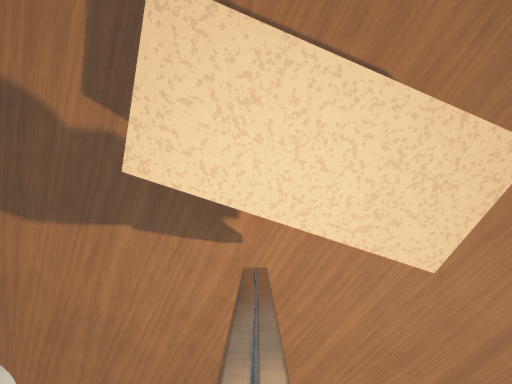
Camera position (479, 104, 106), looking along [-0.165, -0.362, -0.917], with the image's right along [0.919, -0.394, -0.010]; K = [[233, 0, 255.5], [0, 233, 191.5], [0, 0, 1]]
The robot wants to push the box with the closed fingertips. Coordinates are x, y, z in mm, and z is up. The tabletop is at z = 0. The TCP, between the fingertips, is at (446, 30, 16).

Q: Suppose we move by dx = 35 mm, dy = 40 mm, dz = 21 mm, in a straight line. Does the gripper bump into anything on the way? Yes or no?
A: Yes
